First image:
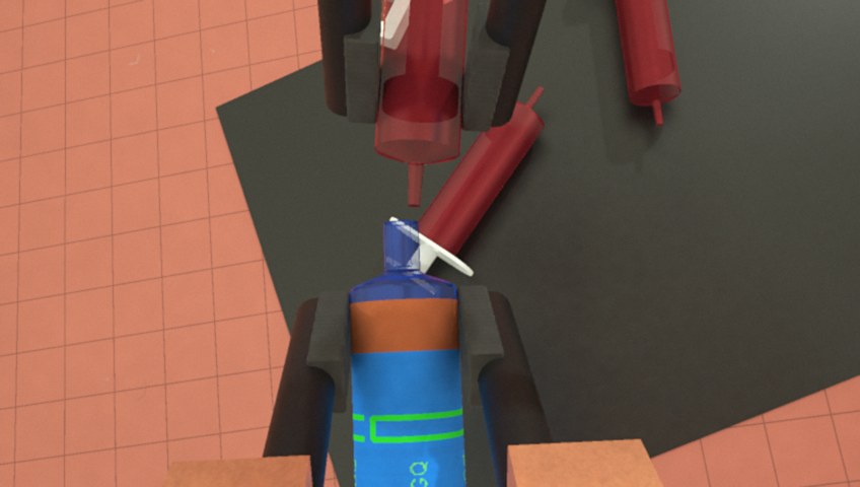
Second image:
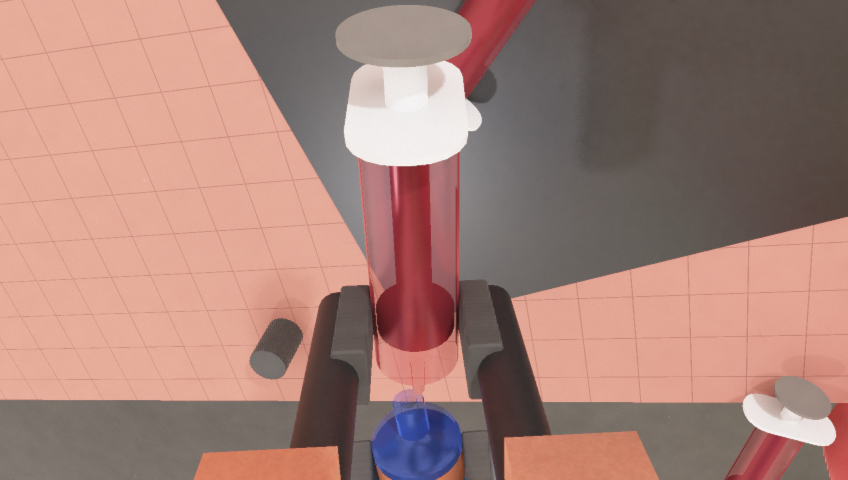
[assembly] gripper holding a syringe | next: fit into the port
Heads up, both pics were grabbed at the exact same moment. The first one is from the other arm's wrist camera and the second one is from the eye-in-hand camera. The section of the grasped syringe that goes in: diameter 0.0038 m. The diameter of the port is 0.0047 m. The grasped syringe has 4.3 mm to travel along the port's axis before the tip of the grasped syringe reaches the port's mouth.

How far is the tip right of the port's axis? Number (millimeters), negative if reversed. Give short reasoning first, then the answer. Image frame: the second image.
Tip at (418, 389), port at (408, 401)
Gap along the axis ≈ 4.3 mm
Pushed straight in, it lands at (420, 399)
Its miss has a component of 12.5 px right
Scale that way ≈ 3.7 px/mm
Offset = 12.5 / 3.7 = 3.4 mm
=> 3.4
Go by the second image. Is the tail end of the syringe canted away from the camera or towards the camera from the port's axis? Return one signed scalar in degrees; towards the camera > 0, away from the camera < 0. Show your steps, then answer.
If it were straight, the syringe would be seen about 40° from end-on
It's seen about 41° from end-on
Its tail end leans 41 - 40 = 1° away from the camera, so its tip points towards the camera
=> -1
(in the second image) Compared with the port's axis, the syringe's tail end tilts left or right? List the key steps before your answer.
Tip at (418, 389)
50 mm back along its center line: (412, 242)
If it were straight, that would be at (390, 247)
The difference has a component of 22.2 px right
At about 4.4 px/mm, that's 22.2 / 4.4 = 5.0 mm
Its tail end leans asin(5.0 / 50) = 6° that way, so its tip points left
=> Right
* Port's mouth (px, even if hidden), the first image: (400, 223)
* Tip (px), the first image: (414, 205)
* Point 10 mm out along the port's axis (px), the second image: (403, 377)
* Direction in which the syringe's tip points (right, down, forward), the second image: [0.02, 0.79, 0.61]
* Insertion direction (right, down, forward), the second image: [0.12, 0.77, 0.63]
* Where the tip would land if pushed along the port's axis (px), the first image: (414, 222)
